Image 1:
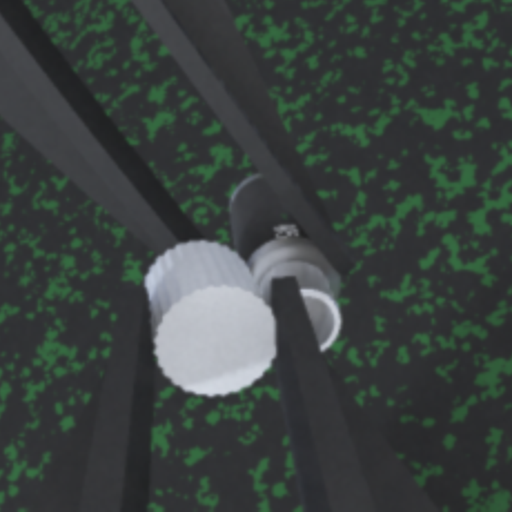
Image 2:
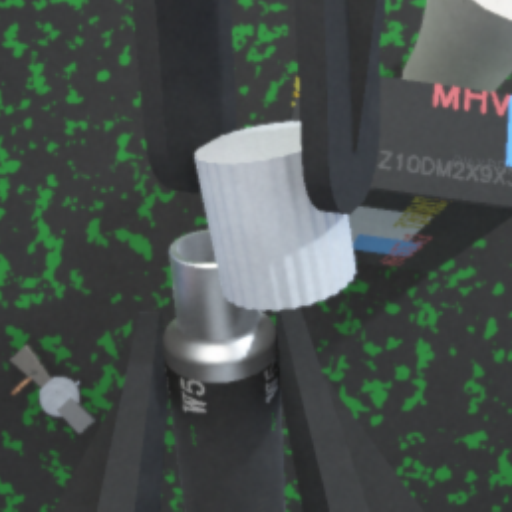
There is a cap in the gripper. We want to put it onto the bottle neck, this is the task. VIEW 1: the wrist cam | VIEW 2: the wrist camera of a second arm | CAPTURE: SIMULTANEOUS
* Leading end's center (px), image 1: [198, 291]
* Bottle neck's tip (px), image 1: [303, 324]
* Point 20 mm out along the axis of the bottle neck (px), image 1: [319, 376]
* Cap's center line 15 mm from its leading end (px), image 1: [211, 326]
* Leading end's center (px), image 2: [288, 278]
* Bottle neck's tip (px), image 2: [211, 246]
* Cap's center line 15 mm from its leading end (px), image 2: [271, 180]
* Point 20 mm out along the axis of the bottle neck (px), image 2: [202, 130]
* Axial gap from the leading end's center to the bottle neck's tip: 2.1 mm
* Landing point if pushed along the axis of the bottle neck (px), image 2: [289, 291]
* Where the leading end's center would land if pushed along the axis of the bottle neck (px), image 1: [197, 286]

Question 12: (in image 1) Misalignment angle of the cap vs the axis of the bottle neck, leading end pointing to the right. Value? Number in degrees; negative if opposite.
-7

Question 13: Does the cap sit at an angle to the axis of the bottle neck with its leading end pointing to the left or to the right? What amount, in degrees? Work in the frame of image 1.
7° left

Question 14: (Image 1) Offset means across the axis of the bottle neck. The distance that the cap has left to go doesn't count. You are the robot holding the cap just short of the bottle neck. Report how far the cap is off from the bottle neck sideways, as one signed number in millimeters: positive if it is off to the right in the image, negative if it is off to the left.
-17.3 mm

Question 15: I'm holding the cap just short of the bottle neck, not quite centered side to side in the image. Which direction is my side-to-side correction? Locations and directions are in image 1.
Rightward.

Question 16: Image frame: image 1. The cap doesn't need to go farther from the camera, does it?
Yes, it does.
